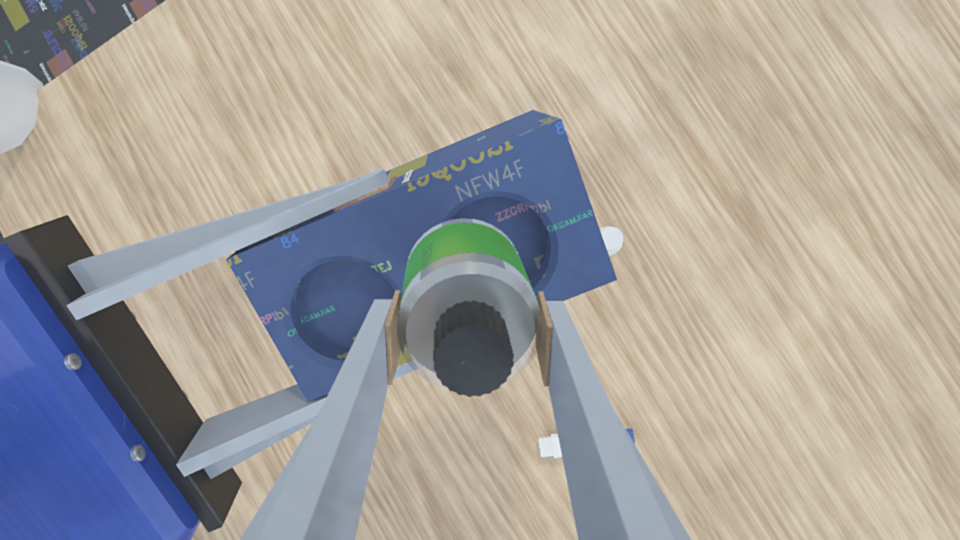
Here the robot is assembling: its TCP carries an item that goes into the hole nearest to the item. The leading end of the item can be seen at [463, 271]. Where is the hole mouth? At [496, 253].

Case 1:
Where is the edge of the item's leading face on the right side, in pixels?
[512, 262]

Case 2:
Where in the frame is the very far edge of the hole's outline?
[505, 304]

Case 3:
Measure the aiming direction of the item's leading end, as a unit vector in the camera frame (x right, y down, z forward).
[-0.05, -0.34, 0.94]

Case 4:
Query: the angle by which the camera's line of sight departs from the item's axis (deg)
20 degrees

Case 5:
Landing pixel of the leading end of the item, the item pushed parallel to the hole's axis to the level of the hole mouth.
[462, 258]

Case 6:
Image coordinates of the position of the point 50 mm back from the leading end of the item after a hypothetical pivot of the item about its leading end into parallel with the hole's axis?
[471, 352]

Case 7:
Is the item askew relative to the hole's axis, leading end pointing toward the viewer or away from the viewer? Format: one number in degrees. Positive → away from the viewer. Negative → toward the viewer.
-2

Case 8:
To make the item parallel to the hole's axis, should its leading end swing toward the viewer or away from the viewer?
Away

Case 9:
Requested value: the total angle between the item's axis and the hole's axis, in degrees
2 degrees
